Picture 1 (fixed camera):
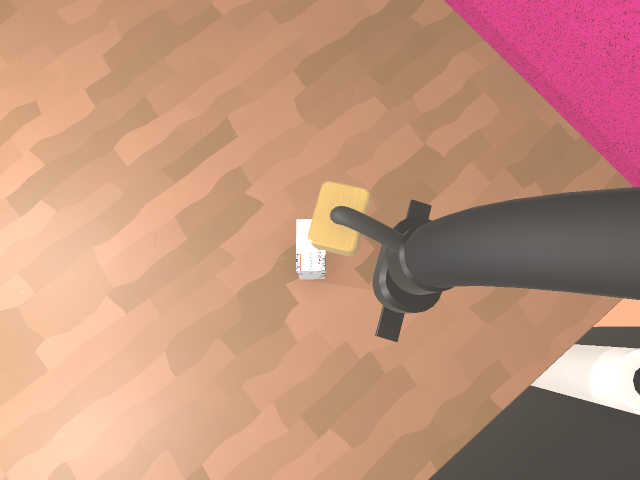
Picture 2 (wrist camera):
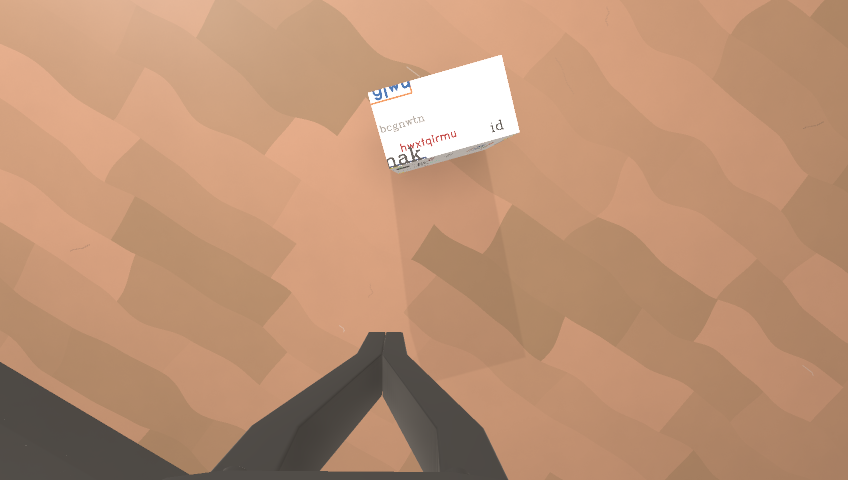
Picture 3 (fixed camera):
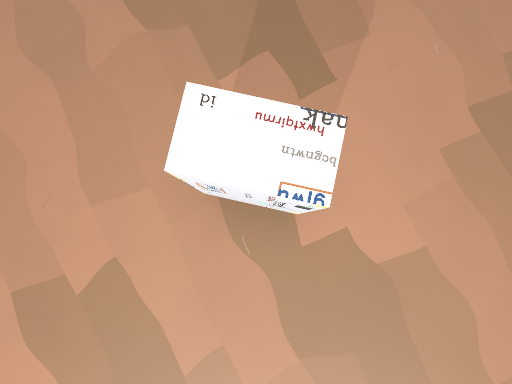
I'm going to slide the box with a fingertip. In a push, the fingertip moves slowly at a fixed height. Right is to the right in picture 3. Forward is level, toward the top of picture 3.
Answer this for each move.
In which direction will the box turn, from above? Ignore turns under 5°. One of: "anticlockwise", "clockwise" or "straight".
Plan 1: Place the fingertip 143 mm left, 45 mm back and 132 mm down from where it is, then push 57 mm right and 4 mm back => clockwise
